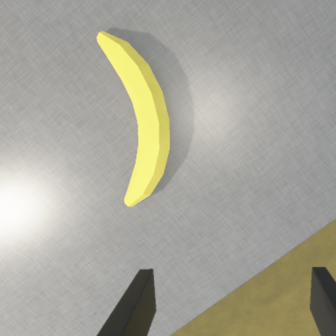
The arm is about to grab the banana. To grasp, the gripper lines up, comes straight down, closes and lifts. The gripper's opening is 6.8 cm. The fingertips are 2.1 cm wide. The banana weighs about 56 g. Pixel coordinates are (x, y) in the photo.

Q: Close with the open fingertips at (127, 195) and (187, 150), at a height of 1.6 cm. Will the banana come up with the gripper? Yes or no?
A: No
